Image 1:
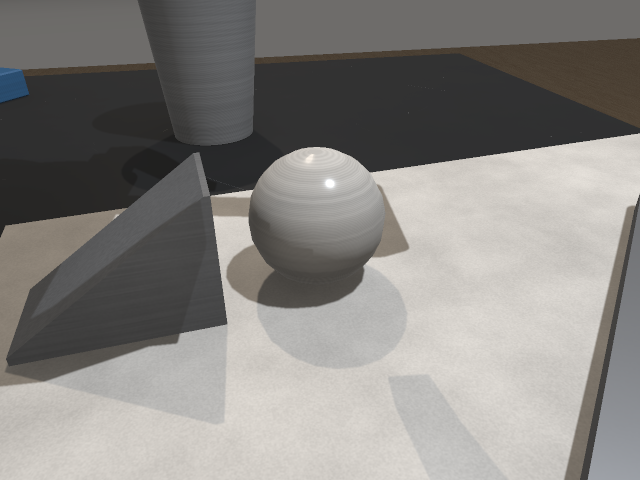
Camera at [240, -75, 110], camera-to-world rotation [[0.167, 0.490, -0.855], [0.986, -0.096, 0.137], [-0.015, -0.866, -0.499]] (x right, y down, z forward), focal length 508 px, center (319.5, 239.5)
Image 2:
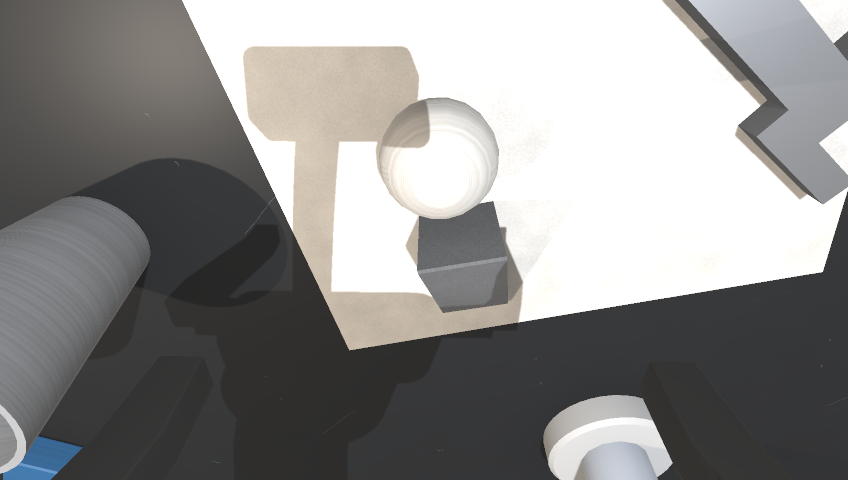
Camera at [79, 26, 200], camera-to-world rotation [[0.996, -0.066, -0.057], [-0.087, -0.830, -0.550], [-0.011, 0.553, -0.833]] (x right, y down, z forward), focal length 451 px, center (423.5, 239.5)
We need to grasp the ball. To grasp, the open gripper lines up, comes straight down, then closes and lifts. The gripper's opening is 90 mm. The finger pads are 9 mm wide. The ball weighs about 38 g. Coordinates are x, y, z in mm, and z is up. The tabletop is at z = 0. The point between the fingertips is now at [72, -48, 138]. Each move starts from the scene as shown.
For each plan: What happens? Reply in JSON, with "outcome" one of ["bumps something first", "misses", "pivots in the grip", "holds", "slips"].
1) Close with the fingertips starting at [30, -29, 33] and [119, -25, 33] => {"outcome": "slips"}
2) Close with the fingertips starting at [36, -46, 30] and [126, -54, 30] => {"outcome": "holds"}
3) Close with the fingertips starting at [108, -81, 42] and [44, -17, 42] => {"outcome": "slips"}
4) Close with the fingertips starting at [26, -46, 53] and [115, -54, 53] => {"outcome": "misses"}
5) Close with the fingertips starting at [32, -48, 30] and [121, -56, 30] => {"outcome": "holds"}
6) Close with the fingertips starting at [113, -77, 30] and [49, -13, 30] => {"outcome": "holds"}
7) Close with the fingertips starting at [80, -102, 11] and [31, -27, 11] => {"outcome": "bumps something first"}
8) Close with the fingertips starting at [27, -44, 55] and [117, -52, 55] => {"outcome": "misses"}
